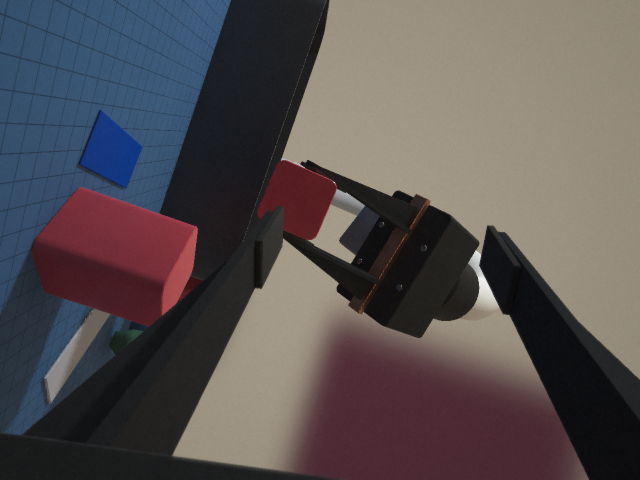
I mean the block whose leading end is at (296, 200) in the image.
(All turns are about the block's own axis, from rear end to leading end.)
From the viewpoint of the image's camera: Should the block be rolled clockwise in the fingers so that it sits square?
Yes

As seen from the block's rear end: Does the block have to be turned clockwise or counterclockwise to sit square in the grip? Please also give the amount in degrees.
Counterclockwise, 8°

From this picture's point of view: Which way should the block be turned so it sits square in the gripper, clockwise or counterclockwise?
Clockwise

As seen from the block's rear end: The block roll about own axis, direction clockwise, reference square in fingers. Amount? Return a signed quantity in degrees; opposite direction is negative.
+8
